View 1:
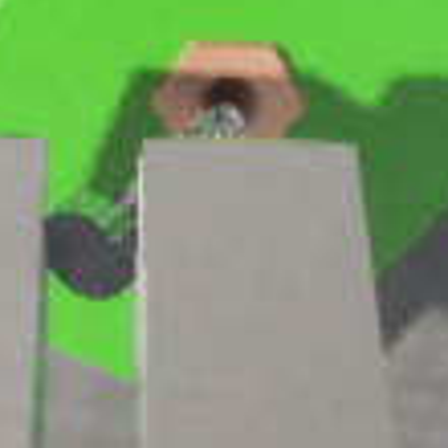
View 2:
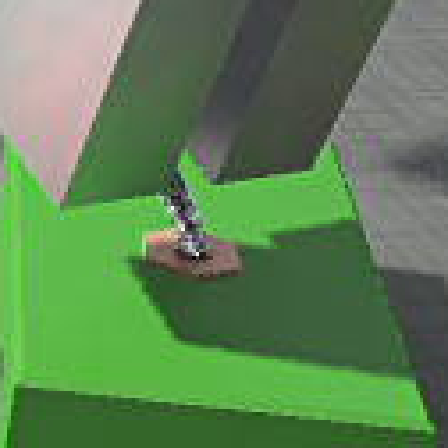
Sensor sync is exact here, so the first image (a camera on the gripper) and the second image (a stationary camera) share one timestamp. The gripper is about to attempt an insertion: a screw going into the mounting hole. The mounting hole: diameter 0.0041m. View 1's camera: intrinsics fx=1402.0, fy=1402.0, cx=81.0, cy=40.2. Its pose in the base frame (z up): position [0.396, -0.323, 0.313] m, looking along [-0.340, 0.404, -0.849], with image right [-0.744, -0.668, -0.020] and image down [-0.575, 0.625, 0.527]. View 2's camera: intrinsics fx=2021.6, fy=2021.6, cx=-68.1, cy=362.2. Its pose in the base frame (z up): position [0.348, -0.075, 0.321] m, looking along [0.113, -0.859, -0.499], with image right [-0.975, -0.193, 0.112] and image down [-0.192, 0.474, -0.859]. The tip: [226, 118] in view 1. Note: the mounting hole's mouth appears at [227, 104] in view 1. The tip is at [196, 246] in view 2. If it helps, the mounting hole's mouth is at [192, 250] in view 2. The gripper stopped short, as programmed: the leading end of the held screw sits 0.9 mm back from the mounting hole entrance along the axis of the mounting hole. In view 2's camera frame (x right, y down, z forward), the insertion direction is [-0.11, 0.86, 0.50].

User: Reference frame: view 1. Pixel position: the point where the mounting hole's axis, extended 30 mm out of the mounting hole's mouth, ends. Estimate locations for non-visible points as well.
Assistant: [262, 386]
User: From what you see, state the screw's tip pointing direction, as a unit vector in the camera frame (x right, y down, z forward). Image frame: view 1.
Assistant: [0.55, -0.41, 0.73]
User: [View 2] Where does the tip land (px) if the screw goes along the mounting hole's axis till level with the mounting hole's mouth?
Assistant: [195, 253]
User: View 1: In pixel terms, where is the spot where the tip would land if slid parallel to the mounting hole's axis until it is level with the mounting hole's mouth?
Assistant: [225, 112]
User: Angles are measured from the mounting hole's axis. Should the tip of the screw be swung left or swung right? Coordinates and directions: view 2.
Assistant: It should be swung left.
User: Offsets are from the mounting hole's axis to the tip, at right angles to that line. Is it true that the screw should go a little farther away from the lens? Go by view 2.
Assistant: Yes
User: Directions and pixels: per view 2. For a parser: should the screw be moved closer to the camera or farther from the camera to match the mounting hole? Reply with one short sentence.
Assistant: It should be moved farther from the camera.
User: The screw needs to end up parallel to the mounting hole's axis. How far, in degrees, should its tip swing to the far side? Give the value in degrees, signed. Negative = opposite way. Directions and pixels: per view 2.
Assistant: -21.2
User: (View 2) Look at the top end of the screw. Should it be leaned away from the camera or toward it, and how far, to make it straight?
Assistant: Away from the camera, 21.2 degrees
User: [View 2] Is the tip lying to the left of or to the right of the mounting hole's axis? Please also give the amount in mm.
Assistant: 0 mm
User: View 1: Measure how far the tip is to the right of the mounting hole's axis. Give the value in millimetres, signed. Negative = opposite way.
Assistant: 0
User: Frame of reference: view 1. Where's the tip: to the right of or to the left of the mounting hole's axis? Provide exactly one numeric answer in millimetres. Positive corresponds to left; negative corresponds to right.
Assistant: 0
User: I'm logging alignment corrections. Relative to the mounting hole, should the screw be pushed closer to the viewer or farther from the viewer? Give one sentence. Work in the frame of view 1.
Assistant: It should be pushed closer to the viewer.
